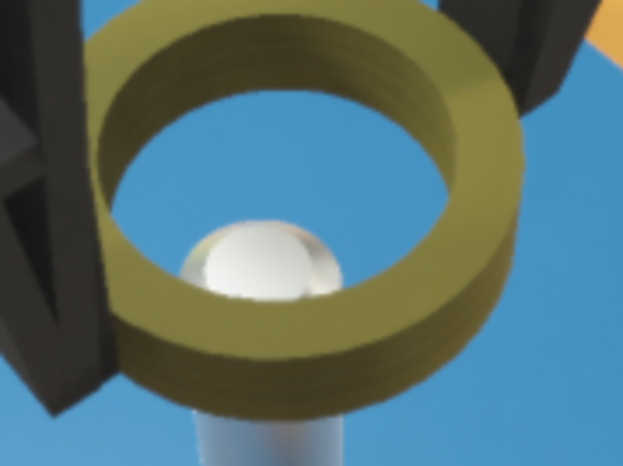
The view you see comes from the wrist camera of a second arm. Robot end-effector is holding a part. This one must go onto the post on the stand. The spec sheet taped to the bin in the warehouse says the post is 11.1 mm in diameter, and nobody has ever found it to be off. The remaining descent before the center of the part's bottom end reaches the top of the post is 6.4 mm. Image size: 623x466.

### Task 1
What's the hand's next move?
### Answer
It's lined up and straight, so push it straight on.
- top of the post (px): [258, 269]
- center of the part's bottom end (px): [281, 222]
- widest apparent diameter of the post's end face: 106 px
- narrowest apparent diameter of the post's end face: 87 px
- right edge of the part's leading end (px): [514, 209]
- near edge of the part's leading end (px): [294, 424]
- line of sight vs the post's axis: 35 degrees
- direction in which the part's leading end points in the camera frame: [-0.01, 0.51, 0.86]
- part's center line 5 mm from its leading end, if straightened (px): [278, 174]
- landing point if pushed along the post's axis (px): [284, 280]
